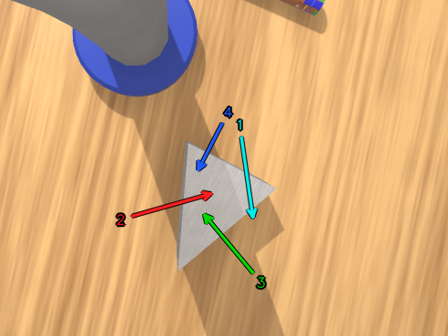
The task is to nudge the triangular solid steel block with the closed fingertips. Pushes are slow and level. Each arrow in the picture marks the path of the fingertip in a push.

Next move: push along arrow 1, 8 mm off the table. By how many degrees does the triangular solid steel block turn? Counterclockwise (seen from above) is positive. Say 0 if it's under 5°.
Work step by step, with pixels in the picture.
The push goes from [241, 137] to [252, 216].
In the picture, it goes mostly down.
The center of mass is at [210, 195].
The push's line passes right of the center of mass.
Pushing down, right of the center of mass, turns it clockwise.
Answer: -44
